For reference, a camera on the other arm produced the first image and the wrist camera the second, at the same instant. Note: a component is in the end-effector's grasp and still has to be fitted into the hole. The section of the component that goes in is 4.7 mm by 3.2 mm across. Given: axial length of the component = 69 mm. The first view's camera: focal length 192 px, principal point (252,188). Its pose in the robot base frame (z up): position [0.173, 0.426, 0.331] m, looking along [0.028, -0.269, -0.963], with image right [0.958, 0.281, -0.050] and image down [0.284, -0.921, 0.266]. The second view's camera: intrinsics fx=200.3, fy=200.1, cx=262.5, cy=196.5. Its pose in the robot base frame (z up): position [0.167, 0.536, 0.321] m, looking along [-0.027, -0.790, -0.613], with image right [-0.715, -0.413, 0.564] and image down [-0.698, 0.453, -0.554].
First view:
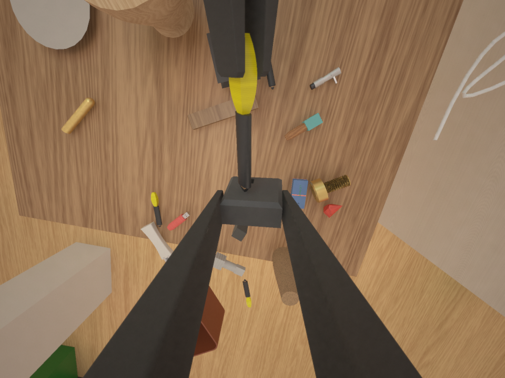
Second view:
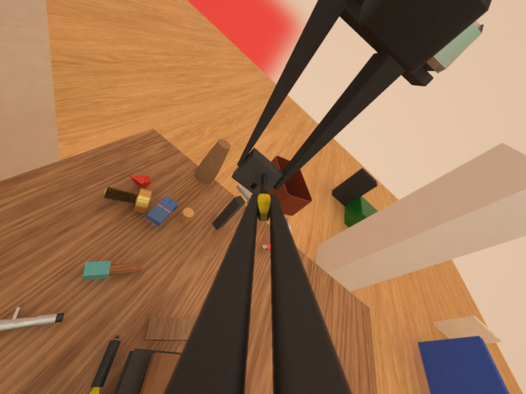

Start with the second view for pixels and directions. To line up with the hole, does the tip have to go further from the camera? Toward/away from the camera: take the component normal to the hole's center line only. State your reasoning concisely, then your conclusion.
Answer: The second view: tip at (264,177), hole at (253,186)
The first view: tip at (244,190), hole at (250,180)
Let g be the gap along the axis, d the offset away from the second view's camera, and s the offset to the right in the second view
s ≈ 8.6 mm
In the second view it looks -8.6 mm out along the axis: 0.39 g + 0.92 d - 0.06 s = -8.6
In the first view it looks -5.6 mm out along the axis: 0.86 g + 0.45 d - 0.23 s = -5.6
Solving: g = 0.5 mm, d = -9.0 mm
=> yes
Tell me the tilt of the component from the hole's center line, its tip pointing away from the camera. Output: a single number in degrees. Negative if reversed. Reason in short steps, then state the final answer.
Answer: Tip at (264,177)
50 mm back along its center line: (264,202)
If it were straight, that would be at (263,205)
The difference has a component of 3.5 px nearer to the camera
At about 1.43 px/mm, that's 3.5 / 1.43 = 2.4 mm
Its back end leans asin(2.4 / 50) = 3° that way, so its tip points further from the camera
=> +3
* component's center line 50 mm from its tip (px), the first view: (242,93)
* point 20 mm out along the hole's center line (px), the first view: (249,150)
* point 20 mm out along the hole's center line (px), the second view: (252,196)
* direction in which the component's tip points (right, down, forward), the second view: [0.01, -0.39, 0.92]
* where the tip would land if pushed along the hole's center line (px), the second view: (264,177)
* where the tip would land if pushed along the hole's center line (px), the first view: (244,191)
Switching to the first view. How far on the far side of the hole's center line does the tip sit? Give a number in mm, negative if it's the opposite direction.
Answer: -11.9
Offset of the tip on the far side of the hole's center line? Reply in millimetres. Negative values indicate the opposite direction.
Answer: -11.9
